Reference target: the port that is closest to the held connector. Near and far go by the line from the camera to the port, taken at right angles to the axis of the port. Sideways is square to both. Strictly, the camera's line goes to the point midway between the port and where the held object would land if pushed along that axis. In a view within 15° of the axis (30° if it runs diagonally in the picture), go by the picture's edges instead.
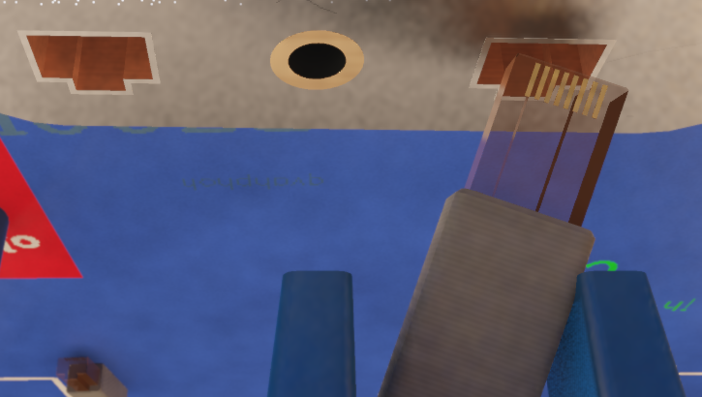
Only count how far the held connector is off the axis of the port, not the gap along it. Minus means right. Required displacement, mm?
2 mm
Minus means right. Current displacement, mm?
-2 mm
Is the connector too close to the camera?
Yes.
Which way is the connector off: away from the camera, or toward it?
toward
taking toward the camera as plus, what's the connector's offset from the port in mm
+1 mm
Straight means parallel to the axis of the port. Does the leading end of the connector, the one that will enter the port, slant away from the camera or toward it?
toward
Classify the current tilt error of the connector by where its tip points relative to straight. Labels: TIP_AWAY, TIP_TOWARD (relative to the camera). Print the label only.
TIP_TOWARD
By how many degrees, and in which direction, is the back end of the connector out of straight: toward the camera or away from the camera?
18°, away from the camera
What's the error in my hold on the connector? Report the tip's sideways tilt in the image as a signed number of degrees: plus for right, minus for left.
27°
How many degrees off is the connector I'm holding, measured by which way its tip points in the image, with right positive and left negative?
27°
